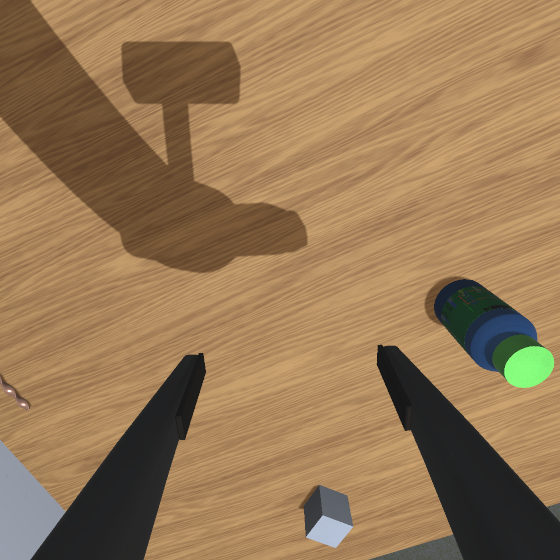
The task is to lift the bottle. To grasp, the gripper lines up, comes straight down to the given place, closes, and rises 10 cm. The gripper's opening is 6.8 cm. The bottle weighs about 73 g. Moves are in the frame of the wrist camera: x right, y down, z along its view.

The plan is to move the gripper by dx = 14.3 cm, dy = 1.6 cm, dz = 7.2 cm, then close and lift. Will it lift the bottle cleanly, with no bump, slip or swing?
Yes.

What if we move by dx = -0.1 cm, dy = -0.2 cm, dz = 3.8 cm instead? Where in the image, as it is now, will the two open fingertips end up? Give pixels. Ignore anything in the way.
(218, 341) and (354, 335)

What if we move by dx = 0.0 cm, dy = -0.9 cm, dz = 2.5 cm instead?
(215, 330) and (363, 323)

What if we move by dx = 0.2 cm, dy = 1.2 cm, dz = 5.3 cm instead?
(229, 364) and (356, 358)

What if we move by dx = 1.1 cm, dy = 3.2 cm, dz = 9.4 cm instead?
(250, 379) and (356, 375)

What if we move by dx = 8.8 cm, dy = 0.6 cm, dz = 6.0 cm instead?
(384, 348) and (508, 343)

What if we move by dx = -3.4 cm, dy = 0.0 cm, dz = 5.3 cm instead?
(160, 340) and (286, 335)

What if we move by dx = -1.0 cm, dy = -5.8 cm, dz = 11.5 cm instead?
(223, 244) and (320, 239)

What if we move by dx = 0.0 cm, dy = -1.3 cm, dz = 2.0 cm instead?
(213, 324) and (365, 317)
